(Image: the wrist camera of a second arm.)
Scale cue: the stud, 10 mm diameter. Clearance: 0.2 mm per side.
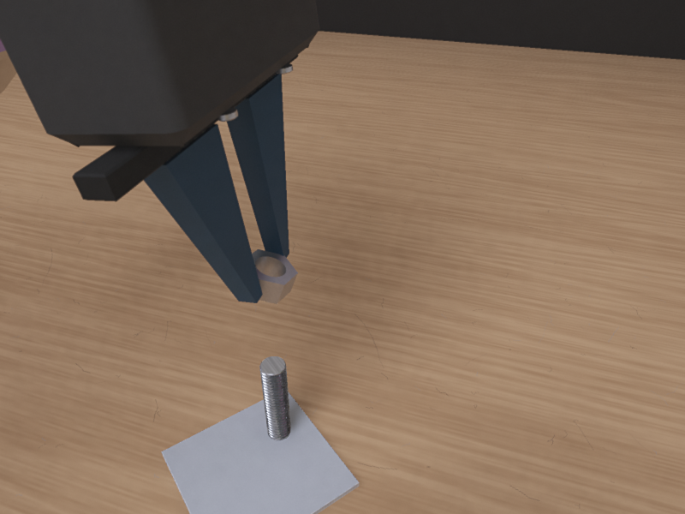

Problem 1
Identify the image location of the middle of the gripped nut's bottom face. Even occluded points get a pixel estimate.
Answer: [263, 286]
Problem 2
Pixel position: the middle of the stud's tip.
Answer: [272, 364]
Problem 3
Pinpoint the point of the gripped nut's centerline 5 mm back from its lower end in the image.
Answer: [267, 274]
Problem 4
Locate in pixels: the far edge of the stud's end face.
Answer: [271, 355]
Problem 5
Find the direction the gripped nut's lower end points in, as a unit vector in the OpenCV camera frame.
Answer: [-0.35, 0.78, 0.53]
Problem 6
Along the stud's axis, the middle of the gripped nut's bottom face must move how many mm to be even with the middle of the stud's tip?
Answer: 36.9 mm
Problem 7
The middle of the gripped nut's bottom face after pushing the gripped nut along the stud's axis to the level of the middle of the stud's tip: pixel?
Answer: [271, 363]
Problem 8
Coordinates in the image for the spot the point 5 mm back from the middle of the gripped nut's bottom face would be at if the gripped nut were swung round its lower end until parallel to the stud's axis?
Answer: [262, 274]
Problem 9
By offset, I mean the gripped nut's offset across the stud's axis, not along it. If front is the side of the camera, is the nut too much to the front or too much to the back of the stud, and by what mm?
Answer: Too much to the back, 0.9 mm.
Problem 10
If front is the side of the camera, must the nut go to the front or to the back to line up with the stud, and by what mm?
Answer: To the front, 0.9 mm.
